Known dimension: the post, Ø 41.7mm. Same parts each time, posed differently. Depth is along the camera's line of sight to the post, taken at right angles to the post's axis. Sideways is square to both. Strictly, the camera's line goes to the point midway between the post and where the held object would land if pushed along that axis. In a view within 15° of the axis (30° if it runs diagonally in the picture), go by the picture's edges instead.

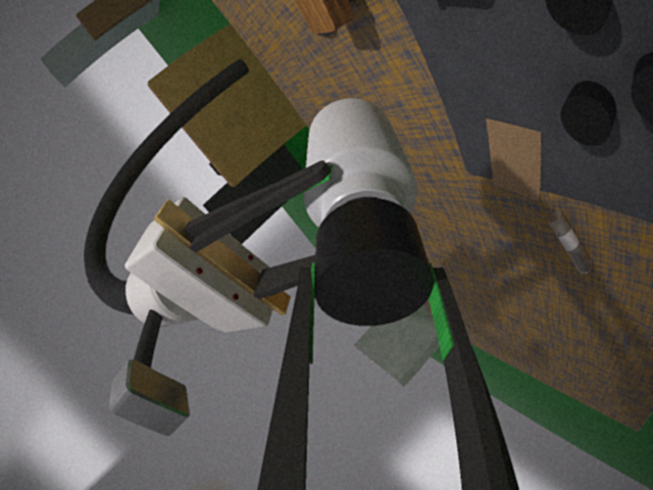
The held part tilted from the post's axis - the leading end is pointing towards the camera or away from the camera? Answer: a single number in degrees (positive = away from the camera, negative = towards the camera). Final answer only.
0
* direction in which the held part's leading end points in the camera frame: [0.02, -0.67, 0.74]

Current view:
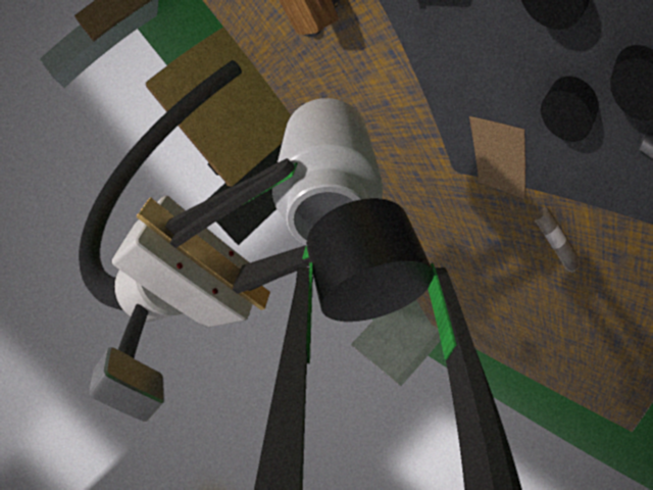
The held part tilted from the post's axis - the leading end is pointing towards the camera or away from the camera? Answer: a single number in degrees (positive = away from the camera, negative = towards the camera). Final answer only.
-12
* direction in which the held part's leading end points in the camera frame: [-0.20, -0.79, 0.59]

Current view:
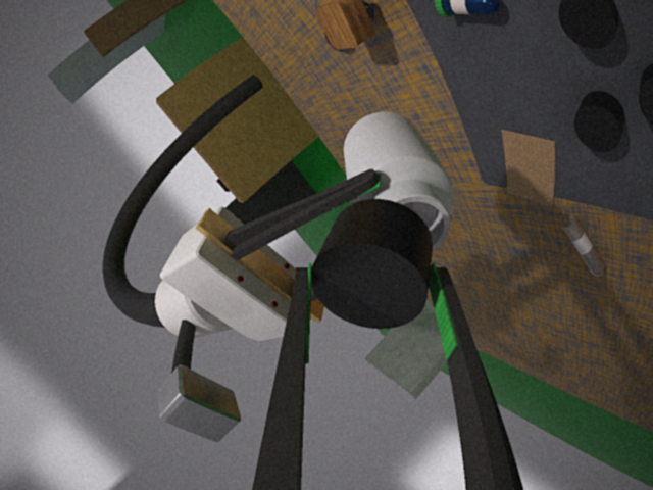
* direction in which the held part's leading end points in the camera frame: [0.33, -0.61, 0.72]

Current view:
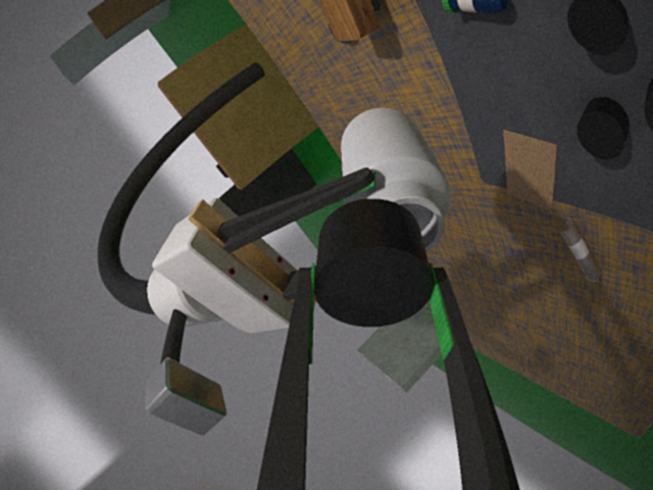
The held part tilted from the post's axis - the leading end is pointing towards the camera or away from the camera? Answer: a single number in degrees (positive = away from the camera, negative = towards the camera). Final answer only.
2
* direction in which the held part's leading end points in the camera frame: [0.08, -0.65, 0.76]

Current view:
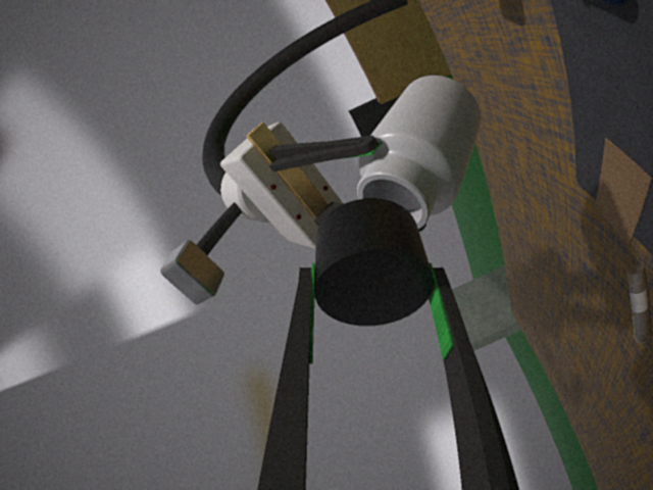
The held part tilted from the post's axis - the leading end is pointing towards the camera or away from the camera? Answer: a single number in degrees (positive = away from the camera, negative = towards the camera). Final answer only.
22
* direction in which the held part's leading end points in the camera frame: [0.02, -0.67, 0.74]

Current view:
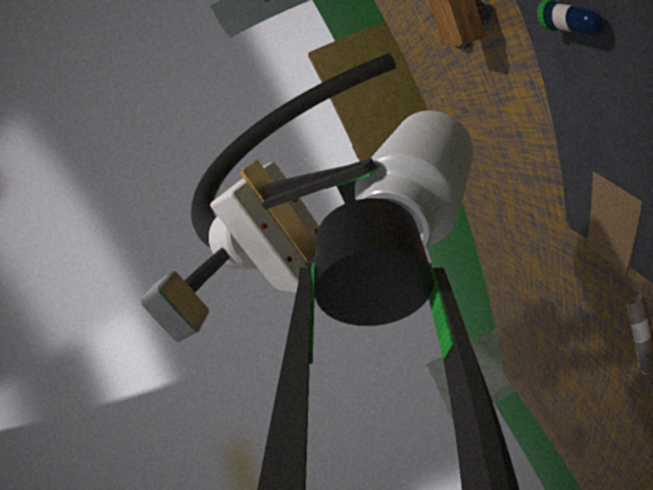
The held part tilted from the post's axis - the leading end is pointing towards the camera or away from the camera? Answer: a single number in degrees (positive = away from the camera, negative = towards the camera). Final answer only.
10
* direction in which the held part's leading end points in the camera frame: [0.02, -0.67, 0.74]
